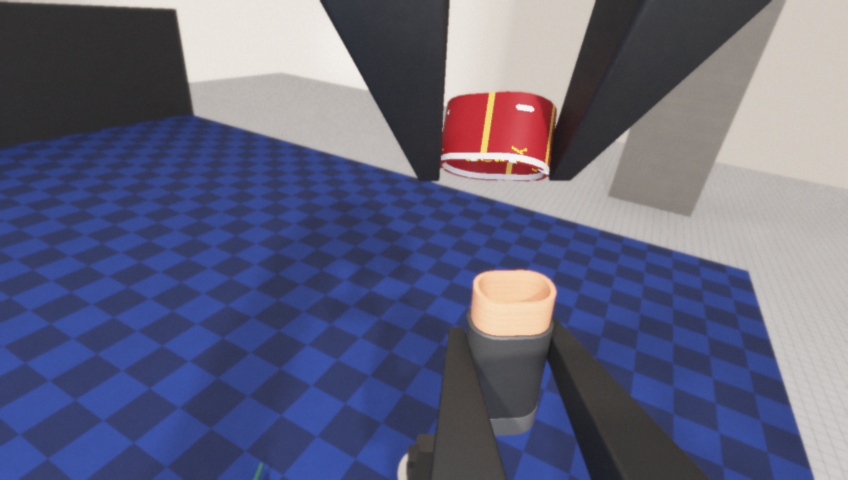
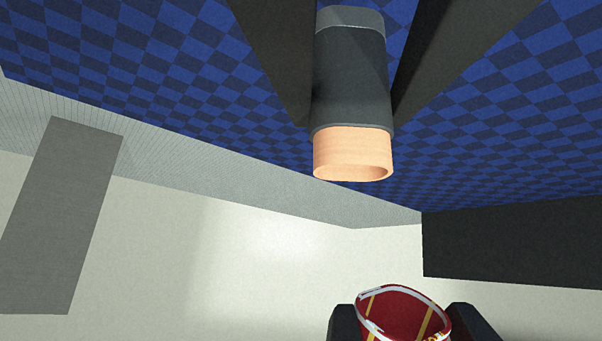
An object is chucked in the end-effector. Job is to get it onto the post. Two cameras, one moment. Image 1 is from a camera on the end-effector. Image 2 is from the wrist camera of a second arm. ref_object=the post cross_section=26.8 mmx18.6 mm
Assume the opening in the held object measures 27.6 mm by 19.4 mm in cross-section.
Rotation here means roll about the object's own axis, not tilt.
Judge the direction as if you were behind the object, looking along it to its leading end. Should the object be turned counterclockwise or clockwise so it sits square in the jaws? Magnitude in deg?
29 deg counterclockwise
